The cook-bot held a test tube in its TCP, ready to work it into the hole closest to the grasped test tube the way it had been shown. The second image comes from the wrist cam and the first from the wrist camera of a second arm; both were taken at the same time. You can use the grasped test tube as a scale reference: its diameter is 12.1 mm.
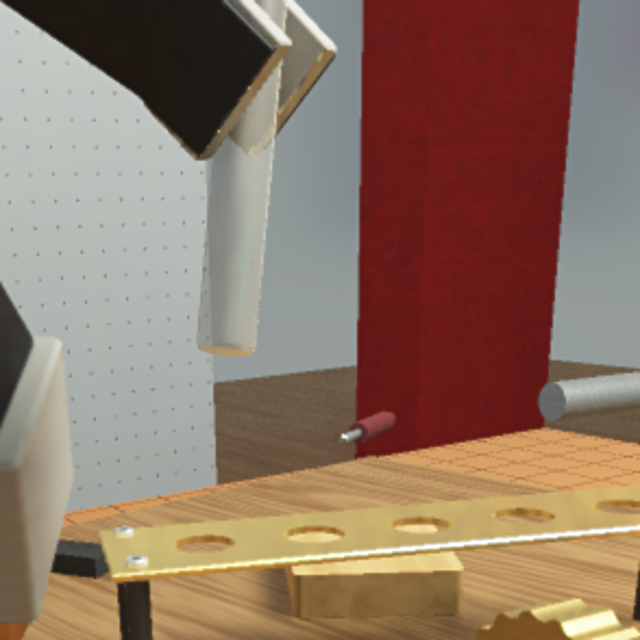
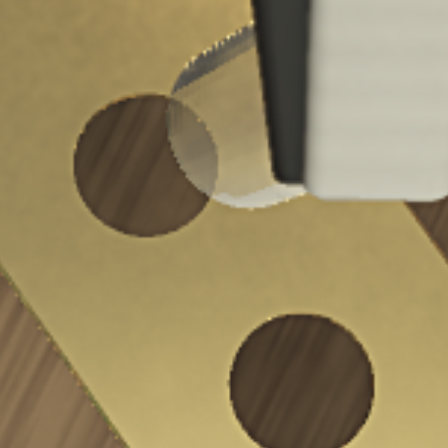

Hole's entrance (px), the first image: [204, 543]
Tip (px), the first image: [225, 351]
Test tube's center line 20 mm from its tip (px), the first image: [234, 251]
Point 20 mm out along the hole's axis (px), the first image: [201, 452]
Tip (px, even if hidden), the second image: [242, 126]
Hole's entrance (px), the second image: [145, 164]
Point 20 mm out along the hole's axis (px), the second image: [153, 125]
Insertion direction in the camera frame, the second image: [-0.06, 0.13, 0.99]
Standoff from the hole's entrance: 40 mm
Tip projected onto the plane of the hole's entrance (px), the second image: [208, 205]
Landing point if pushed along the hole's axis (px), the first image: [230, 537]
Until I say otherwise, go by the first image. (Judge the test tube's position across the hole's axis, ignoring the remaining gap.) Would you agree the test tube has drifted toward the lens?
No
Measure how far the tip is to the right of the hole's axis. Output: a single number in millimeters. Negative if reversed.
6
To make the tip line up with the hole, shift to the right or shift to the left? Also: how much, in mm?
6 mm left
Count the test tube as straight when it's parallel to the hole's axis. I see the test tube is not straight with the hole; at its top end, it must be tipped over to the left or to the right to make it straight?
It must be tipped to the left.
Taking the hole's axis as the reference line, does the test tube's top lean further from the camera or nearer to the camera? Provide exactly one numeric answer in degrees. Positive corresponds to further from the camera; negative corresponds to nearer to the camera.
14
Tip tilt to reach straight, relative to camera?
14° away from the camera.
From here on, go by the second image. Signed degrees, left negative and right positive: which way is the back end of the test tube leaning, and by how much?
+16°
